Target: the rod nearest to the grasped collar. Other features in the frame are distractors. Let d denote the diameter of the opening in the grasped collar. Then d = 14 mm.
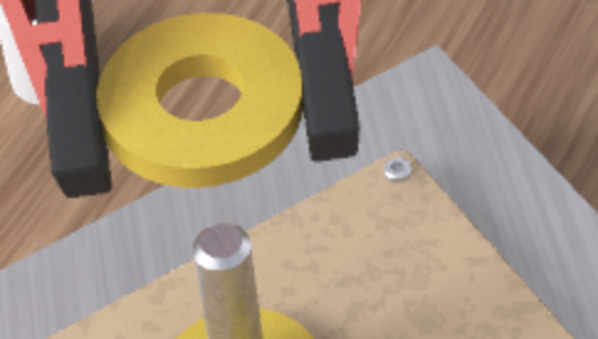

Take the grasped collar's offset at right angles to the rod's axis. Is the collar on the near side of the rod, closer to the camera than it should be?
Yes
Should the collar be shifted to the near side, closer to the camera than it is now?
No
